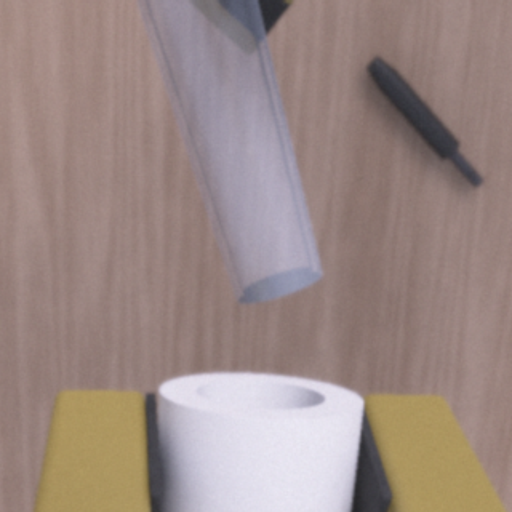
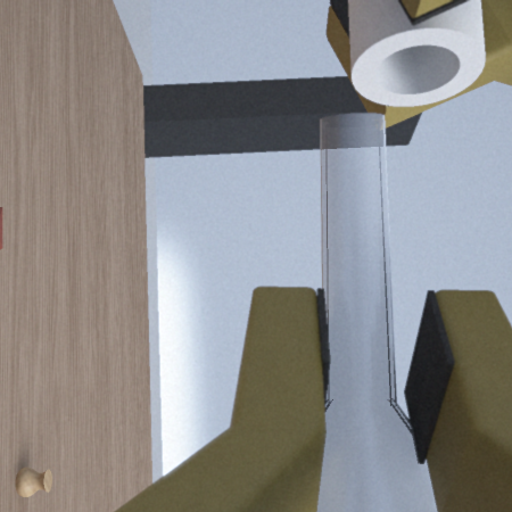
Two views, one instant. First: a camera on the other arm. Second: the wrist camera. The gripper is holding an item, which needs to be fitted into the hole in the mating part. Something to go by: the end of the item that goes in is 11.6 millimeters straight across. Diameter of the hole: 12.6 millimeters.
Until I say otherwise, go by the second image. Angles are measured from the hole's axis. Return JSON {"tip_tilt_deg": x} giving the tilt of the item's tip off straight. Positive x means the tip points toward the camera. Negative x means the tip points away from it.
{"tip_tilt_deg": 21}

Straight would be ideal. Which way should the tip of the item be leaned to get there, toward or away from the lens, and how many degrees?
Away from the lens, 21°

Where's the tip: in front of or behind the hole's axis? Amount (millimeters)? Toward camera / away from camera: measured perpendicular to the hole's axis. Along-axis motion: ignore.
5 mm in front

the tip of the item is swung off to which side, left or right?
right

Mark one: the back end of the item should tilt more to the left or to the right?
right

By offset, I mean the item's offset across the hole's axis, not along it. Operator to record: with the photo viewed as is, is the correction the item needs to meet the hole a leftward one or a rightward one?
Rightward
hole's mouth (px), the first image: x=260, y=394
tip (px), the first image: x=279, y=287
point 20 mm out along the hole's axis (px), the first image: x=278, y=178
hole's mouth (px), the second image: x=417, y=71
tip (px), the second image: x=352, y=118
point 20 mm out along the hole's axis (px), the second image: x=424, y=196
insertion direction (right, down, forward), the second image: [-0.02, -0.99, 0.17]
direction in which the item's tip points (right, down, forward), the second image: [-0.05, -0.98, -0.20]
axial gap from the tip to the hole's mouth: 9 mm
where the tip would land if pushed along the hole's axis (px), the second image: x=349, y=59
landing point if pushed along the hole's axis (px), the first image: x=271, y=373
